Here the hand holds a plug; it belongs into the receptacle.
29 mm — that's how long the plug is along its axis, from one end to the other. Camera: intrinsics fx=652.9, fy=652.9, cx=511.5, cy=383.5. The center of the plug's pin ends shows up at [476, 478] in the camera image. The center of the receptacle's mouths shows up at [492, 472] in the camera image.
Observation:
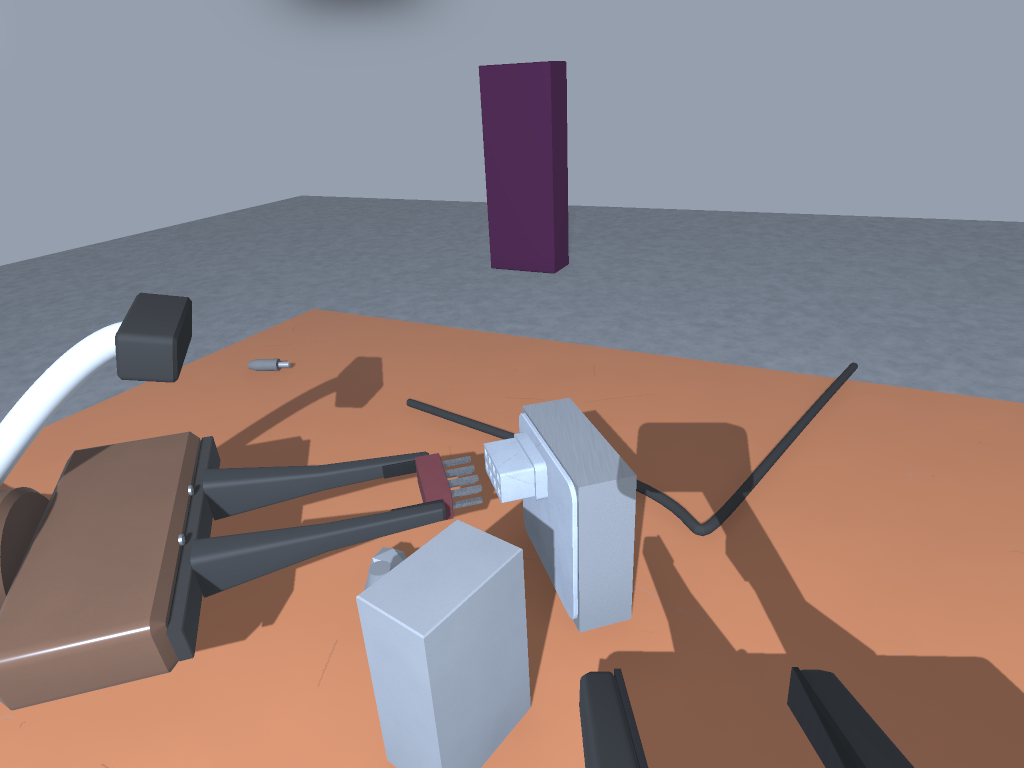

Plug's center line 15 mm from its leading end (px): [448, 484]
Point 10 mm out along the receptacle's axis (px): [473, 476]
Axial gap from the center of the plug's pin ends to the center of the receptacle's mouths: 0.006 m
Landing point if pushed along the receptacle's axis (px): [488, 476]
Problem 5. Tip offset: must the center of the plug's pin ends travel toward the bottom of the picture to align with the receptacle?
No
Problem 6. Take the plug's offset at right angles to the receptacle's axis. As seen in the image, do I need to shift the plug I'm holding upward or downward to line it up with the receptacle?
upward
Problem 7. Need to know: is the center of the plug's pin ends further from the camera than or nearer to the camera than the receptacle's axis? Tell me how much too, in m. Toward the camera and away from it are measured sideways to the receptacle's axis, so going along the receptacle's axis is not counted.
Unclear from this view: somewhere between 0.012 m further and 0.024 m further. A closer look or another angle would help.
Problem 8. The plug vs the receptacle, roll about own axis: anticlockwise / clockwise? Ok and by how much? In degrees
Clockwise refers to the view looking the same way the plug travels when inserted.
7.6° clockwise
